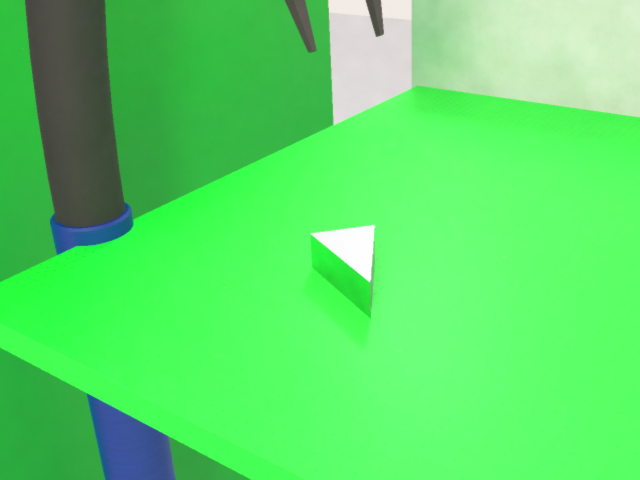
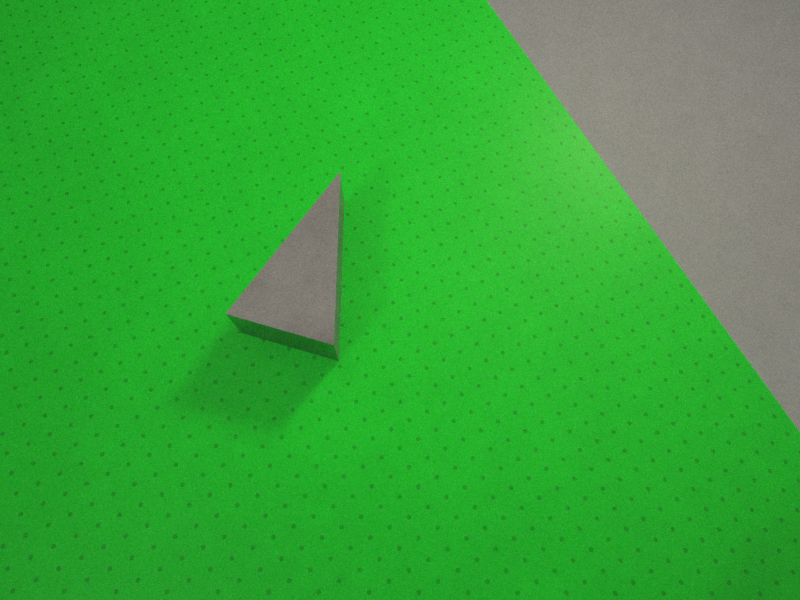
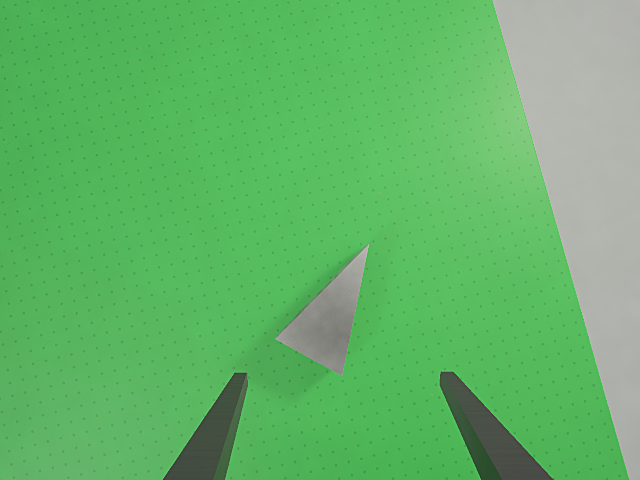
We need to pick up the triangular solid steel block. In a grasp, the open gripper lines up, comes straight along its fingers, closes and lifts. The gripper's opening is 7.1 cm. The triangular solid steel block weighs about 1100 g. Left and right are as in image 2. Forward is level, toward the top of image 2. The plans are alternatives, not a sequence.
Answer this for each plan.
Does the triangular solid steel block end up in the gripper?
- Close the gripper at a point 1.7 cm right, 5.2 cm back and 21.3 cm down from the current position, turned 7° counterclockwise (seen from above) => No
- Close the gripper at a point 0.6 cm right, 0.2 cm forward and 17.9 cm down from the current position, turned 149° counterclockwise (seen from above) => No
